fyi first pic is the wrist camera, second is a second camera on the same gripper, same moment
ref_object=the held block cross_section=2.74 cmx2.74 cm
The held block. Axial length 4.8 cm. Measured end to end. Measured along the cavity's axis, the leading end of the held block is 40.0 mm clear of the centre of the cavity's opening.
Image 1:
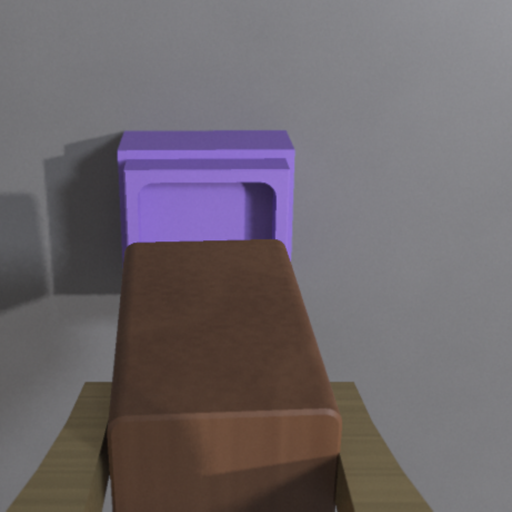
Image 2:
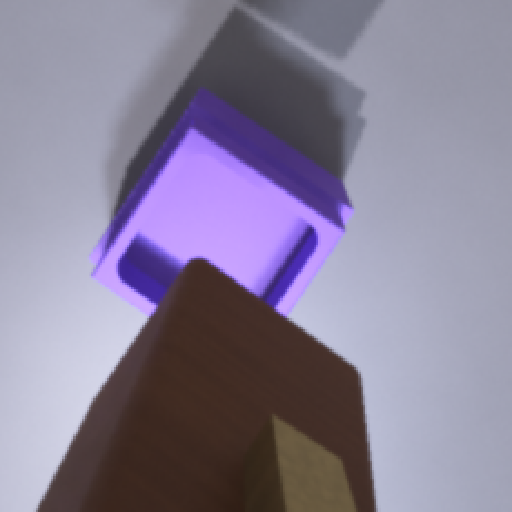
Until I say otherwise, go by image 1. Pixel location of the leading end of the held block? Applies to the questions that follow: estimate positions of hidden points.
(205, 310)
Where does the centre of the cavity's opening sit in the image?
(207, 247)
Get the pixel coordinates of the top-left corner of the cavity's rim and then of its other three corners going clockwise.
(136, 182), (277, 181), (273, 308), (141, 310)
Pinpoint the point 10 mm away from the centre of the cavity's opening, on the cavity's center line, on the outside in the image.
(208, 265)
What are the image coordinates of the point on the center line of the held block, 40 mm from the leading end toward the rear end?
(220, 461)
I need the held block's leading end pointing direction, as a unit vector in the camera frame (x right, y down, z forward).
[-0.06, -0.42, 0.91]
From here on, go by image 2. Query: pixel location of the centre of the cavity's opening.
(216, 254)
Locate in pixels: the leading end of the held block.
(223, 392)
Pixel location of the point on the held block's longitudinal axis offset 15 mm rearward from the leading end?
(205, 475)
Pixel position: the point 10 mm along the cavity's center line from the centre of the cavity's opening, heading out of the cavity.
(213, 277)
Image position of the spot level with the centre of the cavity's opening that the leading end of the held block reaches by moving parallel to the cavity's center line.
(235, 262)
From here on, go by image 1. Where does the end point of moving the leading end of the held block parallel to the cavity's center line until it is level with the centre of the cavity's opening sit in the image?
(203, 231)
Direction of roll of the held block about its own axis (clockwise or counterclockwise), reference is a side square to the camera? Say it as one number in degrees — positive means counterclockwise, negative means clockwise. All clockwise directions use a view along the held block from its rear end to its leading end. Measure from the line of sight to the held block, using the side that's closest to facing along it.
-4.7
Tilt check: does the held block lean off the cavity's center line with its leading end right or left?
Left
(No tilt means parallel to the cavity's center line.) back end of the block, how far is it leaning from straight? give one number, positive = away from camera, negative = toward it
+3.7°
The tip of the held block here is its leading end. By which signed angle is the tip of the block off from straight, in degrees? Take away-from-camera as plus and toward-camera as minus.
-3.7°
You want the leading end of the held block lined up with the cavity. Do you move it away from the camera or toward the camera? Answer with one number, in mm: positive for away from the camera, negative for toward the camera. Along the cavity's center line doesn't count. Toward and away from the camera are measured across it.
3.9
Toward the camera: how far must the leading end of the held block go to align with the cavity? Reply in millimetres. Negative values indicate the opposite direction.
-3.9
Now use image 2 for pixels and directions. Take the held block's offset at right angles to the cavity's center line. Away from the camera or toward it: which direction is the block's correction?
Toward the camera.
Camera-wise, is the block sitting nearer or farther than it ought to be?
farther
